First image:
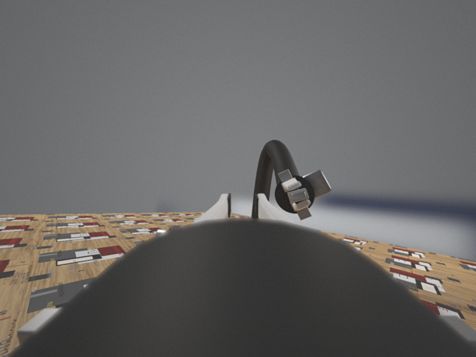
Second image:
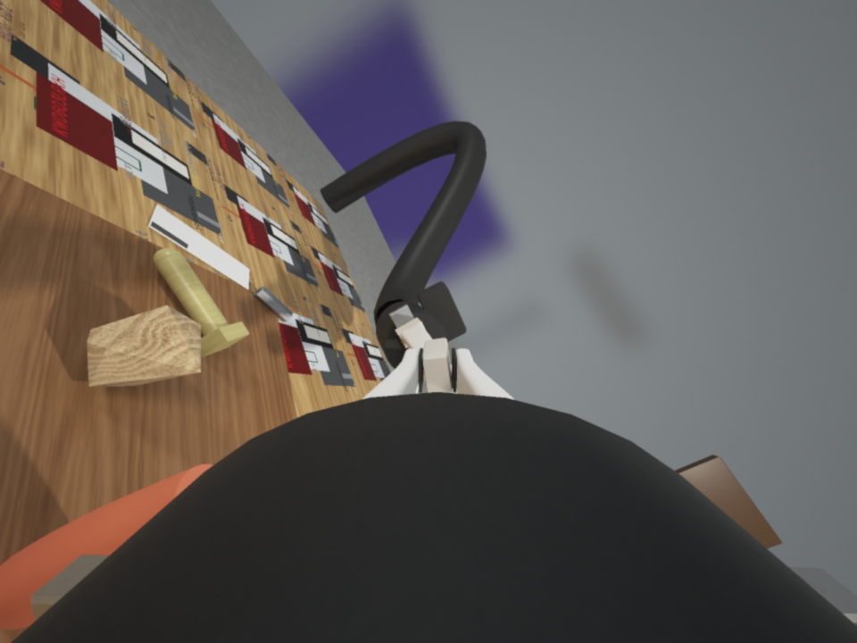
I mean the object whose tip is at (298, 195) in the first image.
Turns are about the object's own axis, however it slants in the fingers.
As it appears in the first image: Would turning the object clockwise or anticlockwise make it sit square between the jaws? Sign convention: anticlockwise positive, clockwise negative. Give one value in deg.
8
